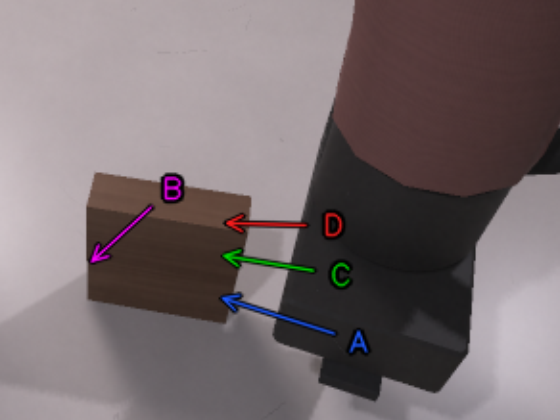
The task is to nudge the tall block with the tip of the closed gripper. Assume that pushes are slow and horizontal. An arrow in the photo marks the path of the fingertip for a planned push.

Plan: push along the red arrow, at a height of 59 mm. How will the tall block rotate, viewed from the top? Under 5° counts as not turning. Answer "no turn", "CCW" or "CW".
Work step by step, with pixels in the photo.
The push goes from (306, 225) to (227, 223).
In the photo, it goes mostly left.
The center of mass is at (163, 251). Projected to the push's height, it's at (167, 221).
The push's line passes through the center of mass.
Pushing left, through the center of mass, slides it with almost no turn.
Answer: no turn
